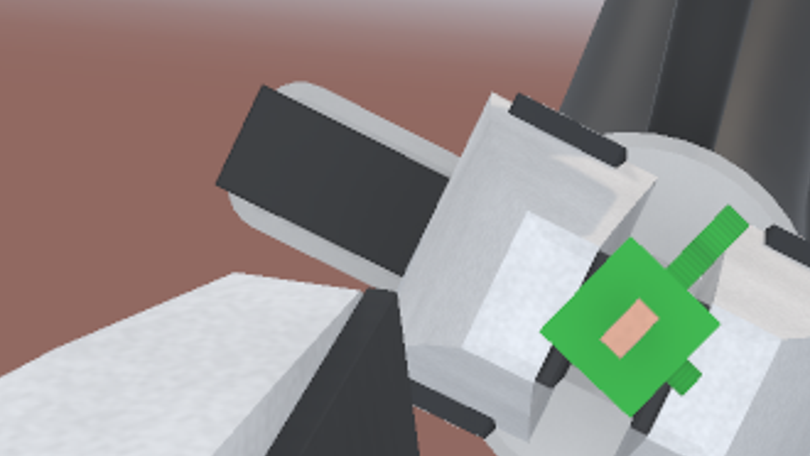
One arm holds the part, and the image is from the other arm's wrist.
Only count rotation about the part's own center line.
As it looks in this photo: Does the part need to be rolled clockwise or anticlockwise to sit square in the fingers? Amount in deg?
Anticlockwise, 18°
